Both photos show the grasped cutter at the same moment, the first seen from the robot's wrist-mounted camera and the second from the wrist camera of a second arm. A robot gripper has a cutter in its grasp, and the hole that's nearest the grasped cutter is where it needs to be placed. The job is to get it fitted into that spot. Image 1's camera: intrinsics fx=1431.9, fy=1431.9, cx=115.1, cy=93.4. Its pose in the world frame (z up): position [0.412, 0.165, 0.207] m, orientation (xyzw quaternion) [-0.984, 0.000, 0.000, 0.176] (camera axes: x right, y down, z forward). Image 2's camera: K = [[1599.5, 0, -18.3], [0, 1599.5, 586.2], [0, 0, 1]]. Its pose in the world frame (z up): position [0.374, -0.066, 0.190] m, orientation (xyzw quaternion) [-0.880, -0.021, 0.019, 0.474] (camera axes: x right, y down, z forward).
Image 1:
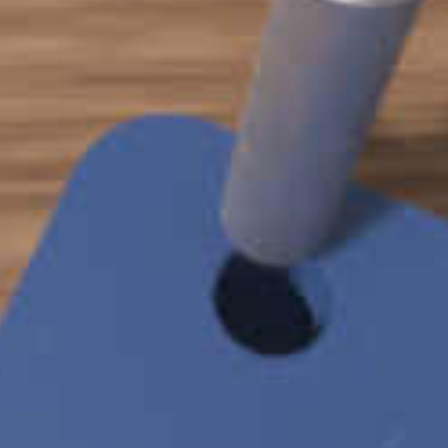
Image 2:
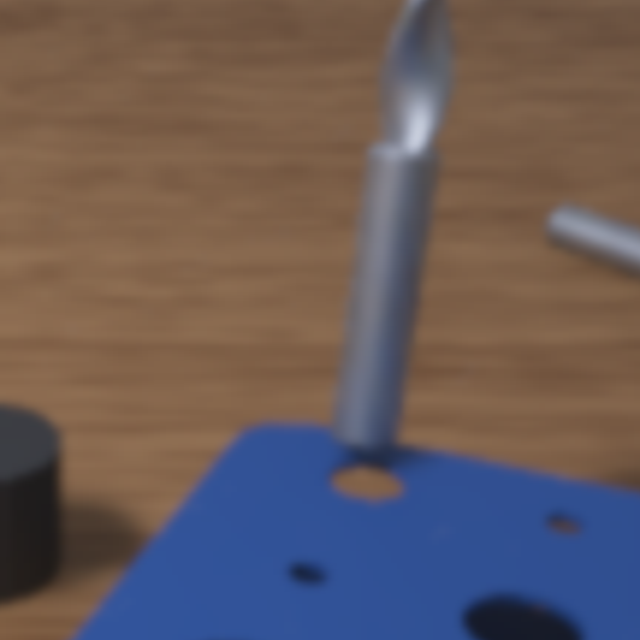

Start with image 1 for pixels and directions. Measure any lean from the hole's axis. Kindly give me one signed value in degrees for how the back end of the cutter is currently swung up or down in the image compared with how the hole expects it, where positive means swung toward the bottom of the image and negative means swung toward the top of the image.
-10°
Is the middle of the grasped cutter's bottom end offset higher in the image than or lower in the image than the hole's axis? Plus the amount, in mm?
higher, 8.3 mm
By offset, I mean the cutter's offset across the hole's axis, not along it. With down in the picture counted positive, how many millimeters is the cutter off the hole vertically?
-8.3 mm
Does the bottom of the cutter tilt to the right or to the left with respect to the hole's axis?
left
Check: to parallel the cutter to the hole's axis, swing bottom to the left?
no
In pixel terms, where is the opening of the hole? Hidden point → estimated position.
(274, 296)
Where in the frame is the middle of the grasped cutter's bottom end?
(273, 220)
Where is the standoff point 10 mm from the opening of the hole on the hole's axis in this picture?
(284, 277)
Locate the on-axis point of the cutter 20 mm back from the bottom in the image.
(300, 138)
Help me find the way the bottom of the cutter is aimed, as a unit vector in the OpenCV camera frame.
[-0.05, 0.51, 0.86]
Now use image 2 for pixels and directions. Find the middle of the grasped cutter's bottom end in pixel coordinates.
(362, 442)
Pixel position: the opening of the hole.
(368, 479)
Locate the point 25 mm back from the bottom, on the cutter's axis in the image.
(381, 314)
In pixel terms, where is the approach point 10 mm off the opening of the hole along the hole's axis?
(374, 432)
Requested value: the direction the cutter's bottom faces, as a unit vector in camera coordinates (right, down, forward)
[-0.05, 0.92, 0.39]
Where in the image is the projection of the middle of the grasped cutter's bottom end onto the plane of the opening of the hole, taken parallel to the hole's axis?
(360, 458)
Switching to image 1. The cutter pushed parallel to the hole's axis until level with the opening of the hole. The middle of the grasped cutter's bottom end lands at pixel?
(270, 227)
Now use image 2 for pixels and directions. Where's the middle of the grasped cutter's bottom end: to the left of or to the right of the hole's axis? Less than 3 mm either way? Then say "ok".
ok
